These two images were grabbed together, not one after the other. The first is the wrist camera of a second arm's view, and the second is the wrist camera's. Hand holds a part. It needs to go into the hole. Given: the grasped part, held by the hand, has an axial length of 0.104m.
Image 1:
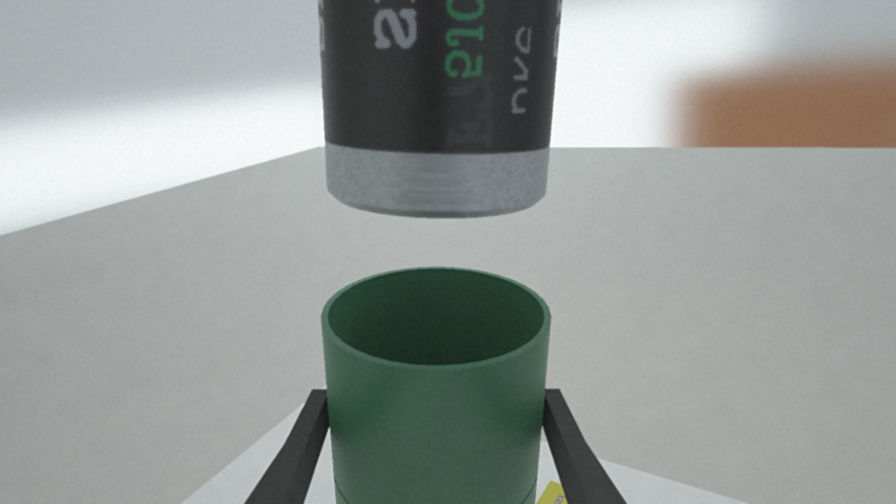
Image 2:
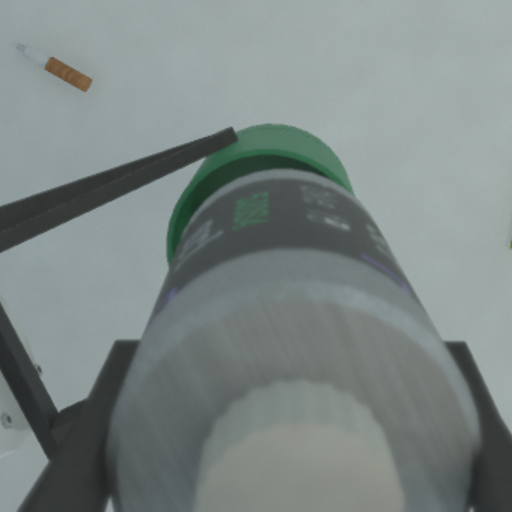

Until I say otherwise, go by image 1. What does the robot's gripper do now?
Move the part 5 mm closer to the camera. Then push it straight in.
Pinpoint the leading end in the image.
(436, 194)
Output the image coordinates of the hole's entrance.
(436, 307)
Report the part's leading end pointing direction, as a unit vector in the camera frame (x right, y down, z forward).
[-0.03, 0.95, 0.31]
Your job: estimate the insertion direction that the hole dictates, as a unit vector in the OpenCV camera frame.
[-0.01, 0.94, 0.34]
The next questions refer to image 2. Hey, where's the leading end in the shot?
(282, 272)
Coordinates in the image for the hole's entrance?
(267, 248)
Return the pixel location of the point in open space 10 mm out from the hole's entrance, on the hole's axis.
(265, 258)
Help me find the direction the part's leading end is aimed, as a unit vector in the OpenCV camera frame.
[-0.04, -0.13, 0.99]
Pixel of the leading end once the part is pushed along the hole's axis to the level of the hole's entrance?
(283, 241)
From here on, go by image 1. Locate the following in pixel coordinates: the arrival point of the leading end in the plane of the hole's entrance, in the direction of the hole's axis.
(436, 299)
